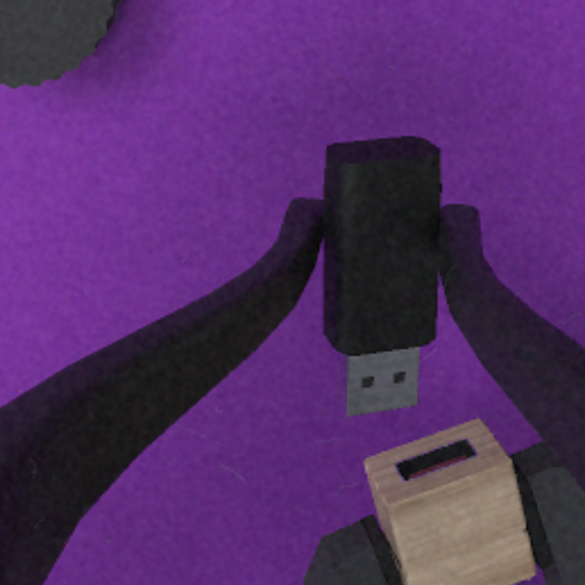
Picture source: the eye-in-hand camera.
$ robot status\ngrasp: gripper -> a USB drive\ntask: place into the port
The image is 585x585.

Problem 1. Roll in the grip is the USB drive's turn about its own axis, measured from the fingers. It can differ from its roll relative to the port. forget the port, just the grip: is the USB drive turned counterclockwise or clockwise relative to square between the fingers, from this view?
counterclockwise
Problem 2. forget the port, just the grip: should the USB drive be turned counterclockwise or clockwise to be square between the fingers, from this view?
clockwise
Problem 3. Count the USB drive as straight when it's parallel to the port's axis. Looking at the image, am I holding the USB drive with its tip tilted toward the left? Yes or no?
Yes
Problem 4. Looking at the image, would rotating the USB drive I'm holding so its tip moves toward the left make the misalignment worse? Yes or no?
Yes
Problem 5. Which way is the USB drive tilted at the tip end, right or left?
Left
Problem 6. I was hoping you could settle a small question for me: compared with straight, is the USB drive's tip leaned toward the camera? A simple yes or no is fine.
Yes
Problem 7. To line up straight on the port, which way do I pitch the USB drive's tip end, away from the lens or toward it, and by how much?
Away from the lens, 3°
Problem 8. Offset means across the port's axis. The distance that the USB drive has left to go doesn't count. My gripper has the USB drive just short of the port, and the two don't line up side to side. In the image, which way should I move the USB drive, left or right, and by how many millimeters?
Right, 6.8 mm
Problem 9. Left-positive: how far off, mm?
6.8 mm
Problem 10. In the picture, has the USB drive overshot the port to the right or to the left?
It has overshot to the left.
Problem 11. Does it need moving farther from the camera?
No.
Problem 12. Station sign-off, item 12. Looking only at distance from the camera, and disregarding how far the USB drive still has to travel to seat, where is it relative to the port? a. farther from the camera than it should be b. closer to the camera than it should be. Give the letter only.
a
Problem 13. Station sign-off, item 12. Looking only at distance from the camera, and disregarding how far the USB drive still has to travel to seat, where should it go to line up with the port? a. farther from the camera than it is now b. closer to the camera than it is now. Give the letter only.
b
